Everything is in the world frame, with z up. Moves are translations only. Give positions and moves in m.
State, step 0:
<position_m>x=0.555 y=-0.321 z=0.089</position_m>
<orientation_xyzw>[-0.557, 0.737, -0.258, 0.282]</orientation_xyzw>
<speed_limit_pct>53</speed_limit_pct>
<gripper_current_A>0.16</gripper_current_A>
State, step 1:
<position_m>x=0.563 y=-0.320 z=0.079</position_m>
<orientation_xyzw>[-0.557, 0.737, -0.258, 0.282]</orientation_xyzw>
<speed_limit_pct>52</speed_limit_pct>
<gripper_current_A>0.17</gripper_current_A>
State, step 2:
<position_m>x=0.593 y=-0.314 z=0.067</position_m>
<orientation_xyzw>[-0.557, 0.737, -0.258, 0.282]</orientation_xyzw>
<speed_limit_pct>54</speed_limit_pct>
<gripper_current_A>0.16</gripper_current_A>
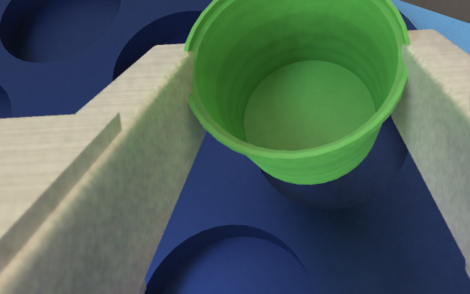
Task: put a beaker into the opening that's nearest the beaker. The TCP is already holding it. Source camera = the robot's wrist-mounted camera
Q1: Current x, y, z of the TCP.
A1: x=0.593 y=-0.314 z=0.067
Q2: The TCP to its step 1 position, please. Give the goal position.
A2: x=0.563 y=-0.320 z=0.079
